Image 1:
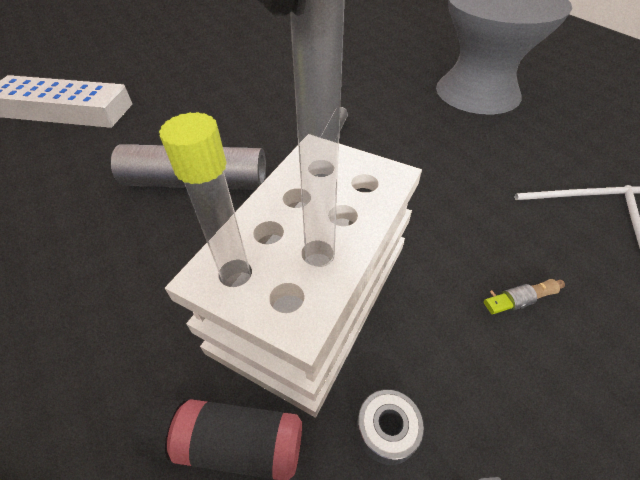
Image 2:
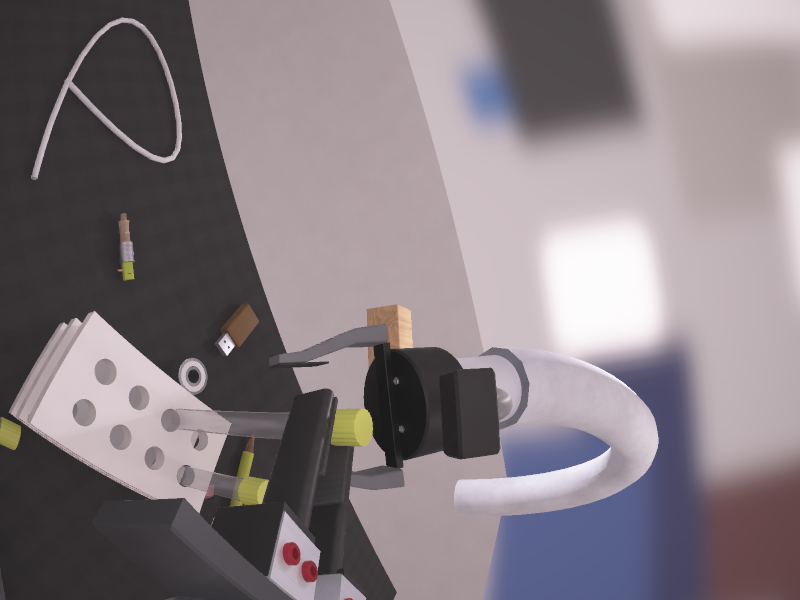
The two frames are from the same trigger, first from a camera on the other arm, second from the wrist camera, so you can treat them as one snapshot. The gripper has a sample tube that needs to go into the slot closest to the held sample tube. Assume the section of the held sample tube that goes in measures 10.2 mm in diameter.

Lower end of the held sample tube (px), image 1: [319, 256]
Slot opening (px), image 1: [317, 252]
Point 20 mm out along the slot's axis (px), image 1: [316, 214]
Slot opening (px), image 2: [170, 420]
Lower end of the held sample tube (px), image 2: [178, 418]
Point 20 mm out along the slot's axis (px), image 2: [194, 423]
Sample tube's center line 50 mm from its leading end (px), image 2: [248, 424]
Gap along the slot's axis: 2.5 mm
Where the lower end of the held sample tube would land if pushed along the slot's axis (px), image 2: [175, 418]
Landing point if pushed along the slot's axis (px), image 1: [320, 260]

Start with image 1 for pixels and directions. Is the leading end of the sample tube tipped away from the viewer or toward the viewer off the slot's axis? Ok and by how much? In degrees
0°

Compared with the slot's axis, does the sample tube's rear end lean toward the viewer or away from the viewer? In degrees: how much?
0°

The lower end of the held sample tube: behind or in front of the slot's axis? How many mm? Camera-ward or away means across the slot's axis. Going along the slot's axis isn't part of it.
In front, 3.2 mm

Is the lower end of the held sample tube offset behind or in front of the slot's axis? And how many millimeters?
In front, 3.2 mm
